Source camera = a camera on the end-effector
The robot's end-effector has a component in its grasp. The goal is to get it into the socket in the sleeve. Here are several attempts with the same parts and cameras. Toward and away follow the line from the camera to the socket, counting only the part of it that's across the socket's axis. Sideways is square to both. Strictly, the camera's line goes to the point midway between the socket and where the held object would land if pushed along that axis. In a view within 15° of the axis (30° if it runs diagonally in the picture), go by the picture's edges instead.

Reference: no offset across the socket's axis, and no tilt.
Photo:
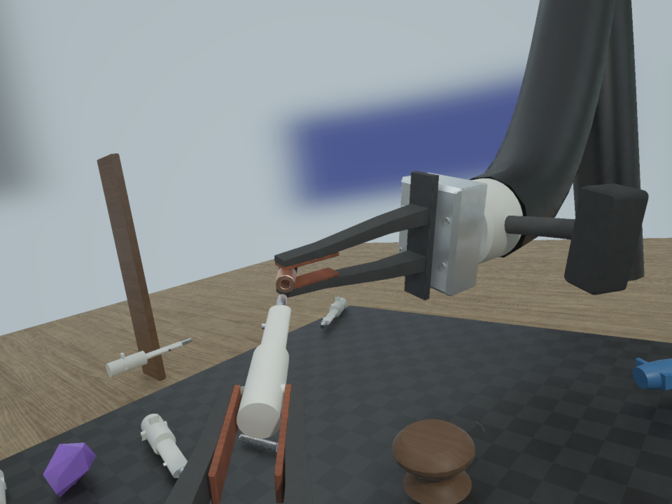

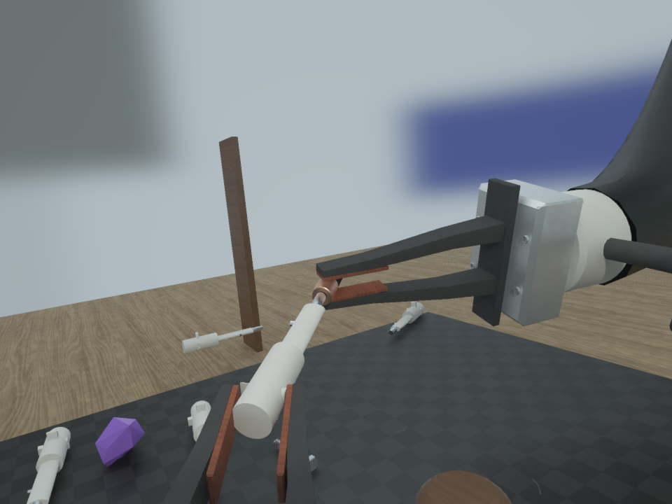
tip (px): [321, 296]
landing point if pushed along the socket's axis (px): [322, 294]

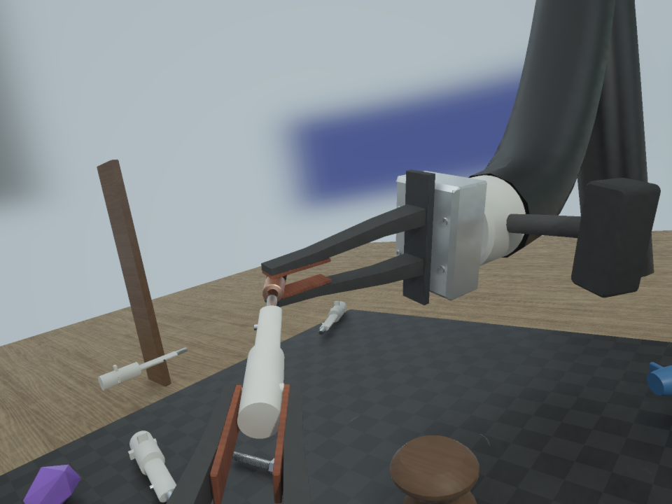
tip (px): [272, 299]
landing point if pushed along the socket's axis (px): [272, 297]

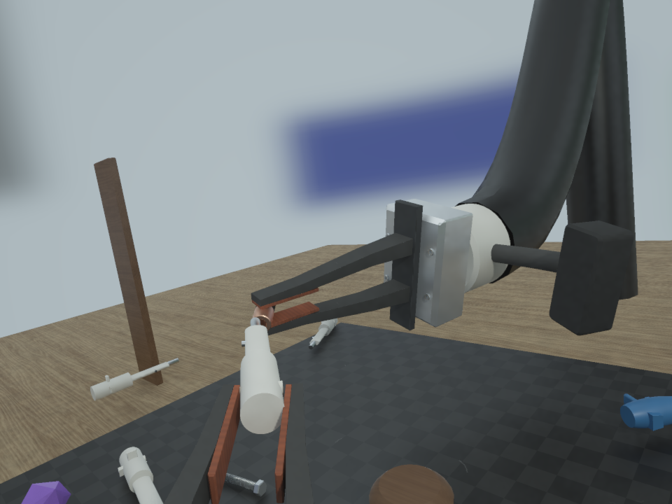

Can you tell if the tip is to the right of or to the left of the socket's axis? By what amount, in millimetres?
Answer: left, 3.4 mm
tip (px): [255, 321]
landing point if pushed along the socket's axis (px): [256, 316]

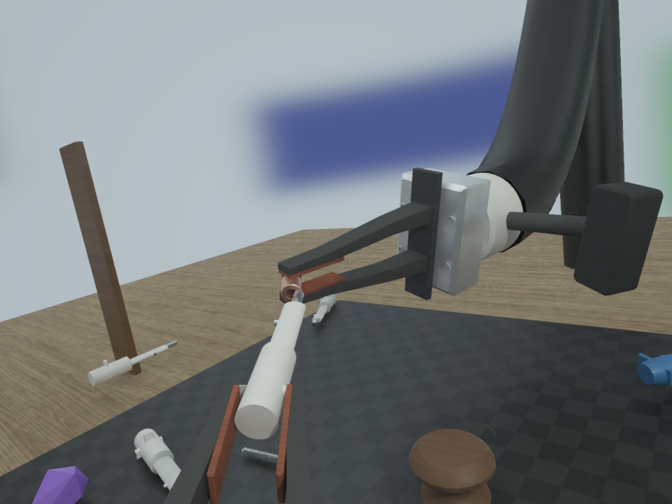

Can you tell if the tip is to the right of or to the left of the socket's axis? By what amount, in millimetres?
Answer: right, 4.0 mm
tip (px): [299, 294]
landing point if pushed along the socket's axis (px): [299, 291]

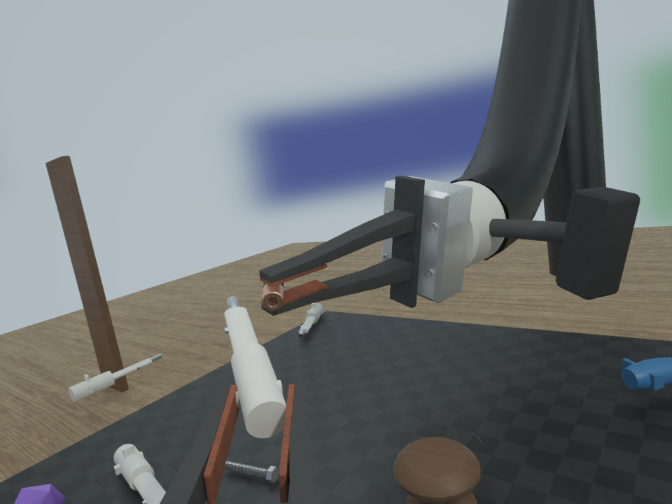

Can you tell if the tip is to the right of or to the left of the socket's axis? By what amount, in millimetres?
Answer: left, 21.0 mm
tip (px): [232, 300]
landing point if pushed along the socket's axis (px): [232, 299]

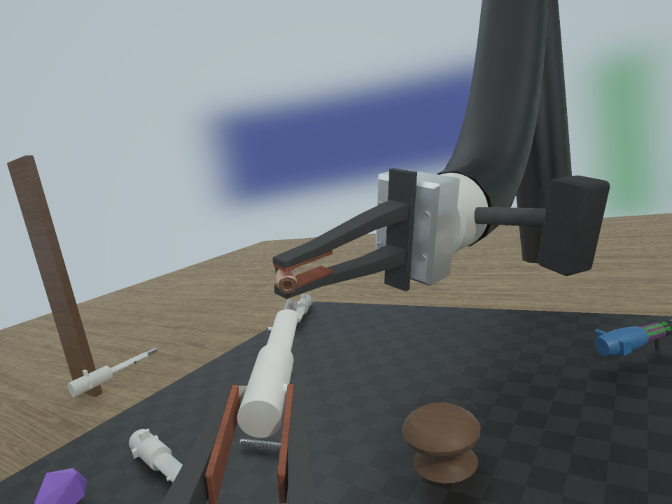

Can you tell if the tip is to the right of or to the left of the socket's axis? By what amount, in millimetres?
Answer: left, 0.4 mm
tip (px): [290, 303]
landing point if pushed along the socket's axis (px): [287, 288]

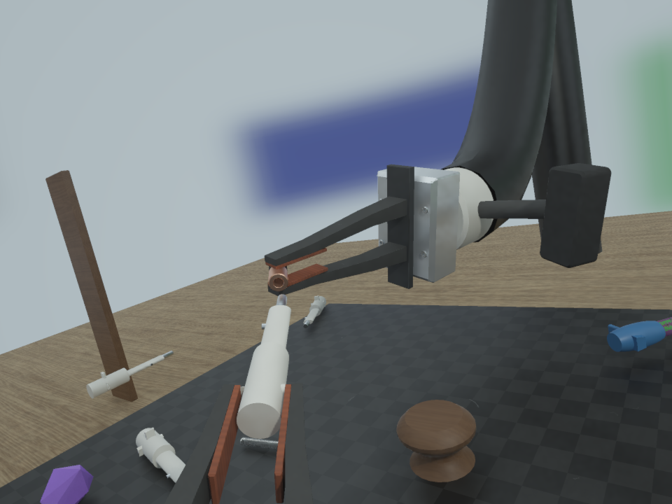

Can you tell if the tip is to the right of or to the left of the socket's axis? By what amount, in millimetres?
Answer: right, 1.9 mm
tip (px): [282, 298]
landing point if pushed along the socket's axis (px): [281, 282]
